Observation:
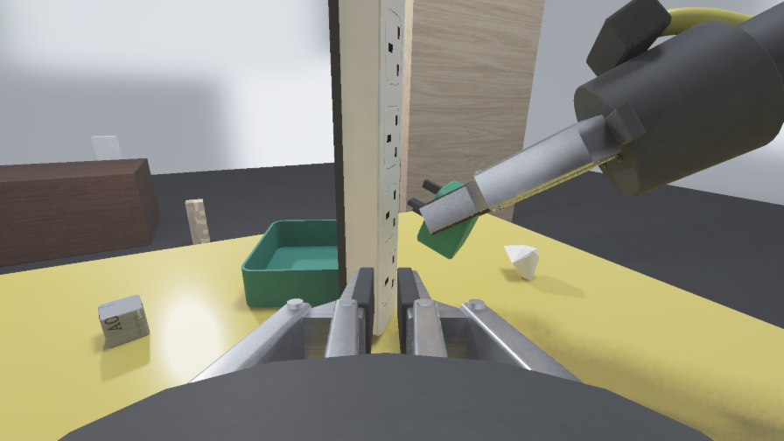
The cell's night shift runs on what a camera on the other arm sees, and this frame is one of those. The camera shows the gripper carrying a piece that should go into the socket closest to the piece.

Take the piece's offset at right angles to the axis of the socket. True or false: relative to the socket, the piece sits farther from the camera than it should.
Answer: True
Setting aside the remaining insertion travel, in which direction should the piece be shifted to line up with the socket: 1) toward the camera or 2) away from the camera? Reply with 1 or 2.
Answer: 1
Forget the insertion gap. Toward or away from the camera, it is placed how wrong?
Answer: Too far away from the camera
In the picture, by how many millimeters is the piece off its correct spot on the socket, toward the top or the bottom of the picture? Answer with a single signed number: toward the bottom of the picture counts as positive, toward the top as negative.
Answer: -12.6 mm
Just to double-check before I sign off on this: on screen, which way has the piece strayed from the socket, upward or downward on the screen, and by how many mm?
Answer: Upward, 12.6 mm
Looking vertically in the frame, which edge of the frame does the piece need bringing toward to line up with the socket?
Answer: The bottom edge
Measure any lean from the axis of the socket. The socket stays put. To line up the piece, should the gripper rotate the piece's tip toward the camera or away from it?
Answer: Rotate the tip 4° toward the camera.
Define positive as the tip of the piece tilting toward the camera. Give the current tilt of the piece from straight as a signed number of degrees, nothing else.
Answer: -4
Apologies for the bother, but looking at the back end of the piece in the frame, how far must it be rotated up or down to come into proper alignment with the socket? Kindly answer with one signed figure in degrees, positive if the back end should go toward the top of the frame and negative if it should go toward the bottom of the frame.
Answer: +23°
